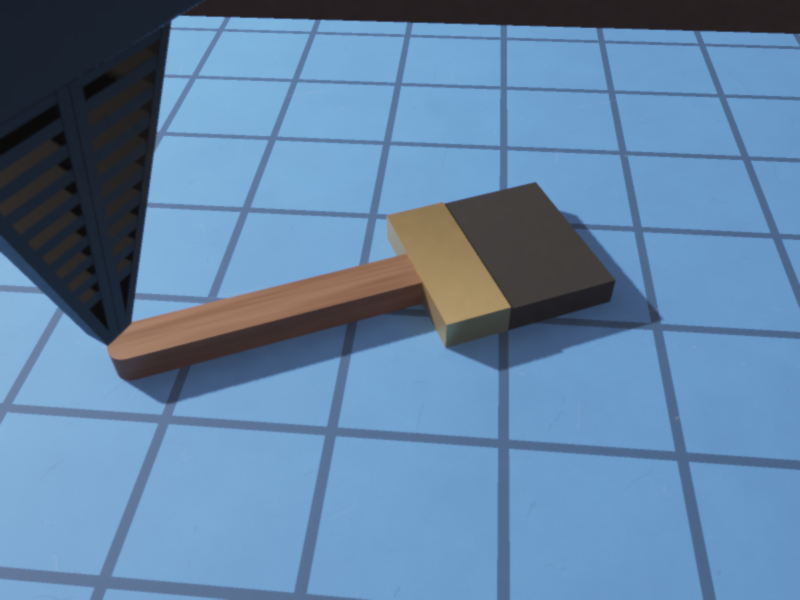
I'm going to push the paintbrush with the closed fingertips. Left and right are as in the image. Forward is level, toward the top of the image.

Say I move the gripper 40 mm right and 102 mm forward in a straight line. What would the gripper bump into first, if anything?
Nothing
